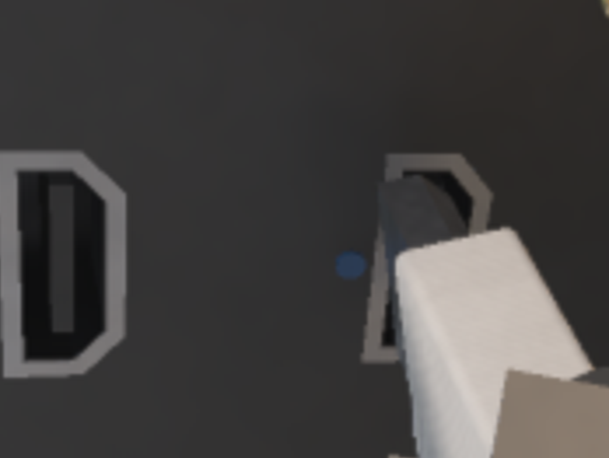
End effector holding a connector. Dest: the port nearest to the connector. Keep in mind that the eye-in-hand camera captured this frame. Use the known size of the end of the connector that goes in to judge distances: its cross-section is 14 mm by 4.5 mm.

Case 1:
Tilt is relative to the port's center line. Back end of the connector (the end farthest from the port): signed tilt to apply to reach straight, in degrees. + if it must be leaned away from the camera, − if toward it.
-1.9°
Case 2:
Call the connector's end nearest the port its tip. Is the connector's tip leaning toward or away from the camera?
It's leaning toward the camera.
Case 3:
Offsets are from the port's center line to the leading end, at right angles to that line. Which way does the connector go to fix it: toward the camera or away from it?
Away from the camera, 4.2 mm.
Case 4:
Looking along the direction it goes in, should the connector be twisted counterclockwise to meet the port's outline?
No.
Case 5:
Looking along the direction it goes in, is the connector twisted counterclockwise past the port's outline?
Yes.
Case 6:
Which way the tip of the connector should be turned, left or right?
It should be turned to the right.
